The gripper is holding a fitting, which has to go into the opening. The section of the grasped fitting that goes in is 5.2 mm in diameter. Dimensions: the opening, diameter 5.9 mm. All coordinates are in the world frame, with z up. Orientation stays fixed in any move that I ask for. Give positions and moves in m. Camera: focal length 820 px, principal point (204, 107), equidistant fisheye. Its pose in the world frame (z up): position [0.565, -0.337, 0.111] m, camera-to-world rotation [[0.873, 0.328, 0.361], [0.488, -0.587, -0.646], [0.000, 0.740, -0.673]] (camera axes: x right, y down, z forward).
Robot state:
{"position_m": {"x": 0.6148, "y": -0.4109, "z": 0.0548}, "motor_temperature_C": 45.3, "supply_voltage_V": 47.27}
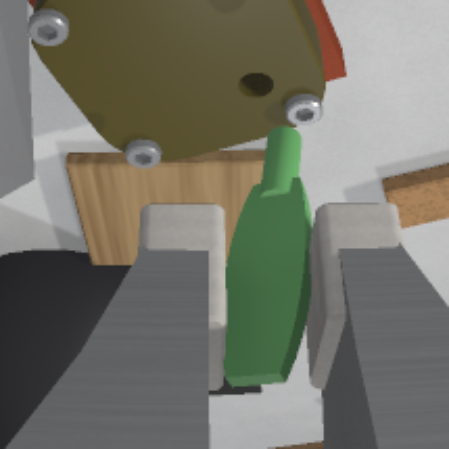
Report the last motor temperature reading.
45.3 C

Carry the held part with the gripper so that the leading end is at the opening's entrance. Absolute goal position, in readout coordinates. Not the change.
{"x": 0.6138, "y": -0.4162, "z": 0.0400}
